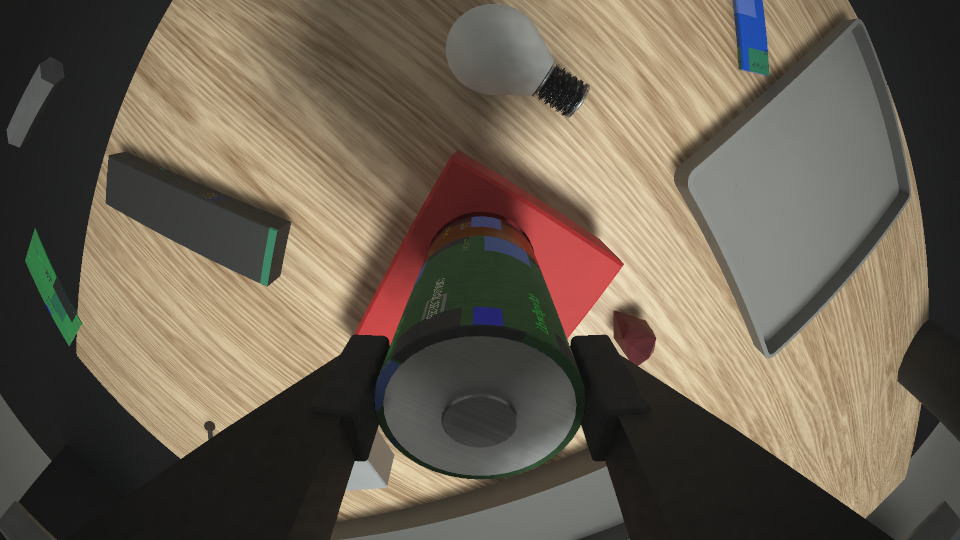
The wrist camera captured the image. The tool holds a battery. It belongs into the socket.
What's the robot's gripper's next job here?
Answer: It's lined up and straight, so guide it straight in.
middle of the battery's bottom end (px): [480, 270]
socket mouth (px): [480, 265]
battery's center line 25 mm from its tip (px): [480, 309]
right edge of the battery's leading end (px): [536, 270]
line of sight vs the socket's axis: 21°
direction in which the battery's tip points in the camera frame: [0.00, -0.37, 0.93]
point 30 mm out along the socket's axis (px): [480, 311]
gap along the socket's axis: 4.1 mm
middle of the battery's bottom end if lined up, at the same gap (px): [480, 270]
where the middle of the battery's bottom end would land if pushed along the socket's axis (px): [480, 265]
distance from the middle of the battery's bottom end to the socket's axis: 0.0 mm
